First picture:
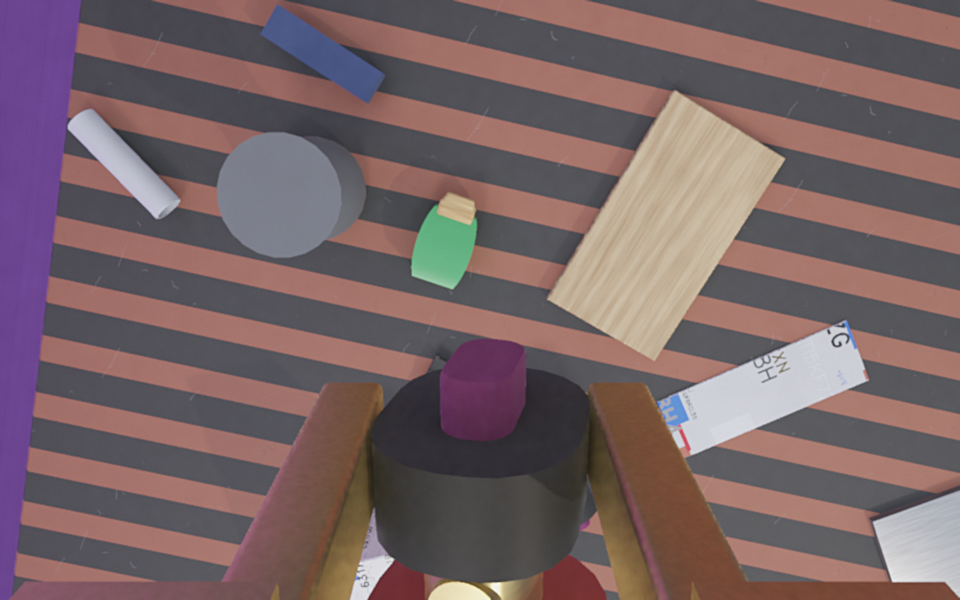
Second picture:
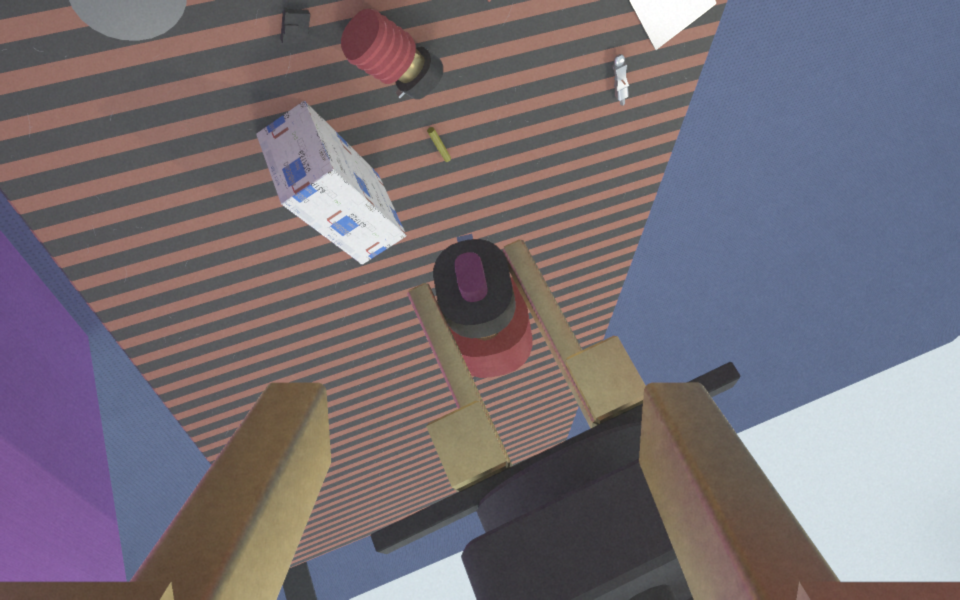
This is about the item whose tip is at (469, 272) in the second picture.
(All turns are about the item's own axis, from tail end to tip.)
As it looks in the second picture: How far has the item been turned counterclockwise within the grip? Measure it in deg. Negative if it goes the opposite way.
-13.7
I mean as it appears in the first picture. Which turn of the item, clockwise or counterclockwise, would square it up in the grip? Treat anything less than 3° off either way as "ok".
Counterclockwise
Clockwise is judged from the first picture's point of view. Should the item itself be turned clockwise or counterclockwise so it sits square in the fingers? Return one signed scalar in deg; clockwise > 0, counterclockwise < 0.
-13.7
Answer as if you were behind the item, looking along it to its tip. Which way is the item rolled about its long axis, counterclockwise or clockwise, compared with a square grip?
Counterclockwise
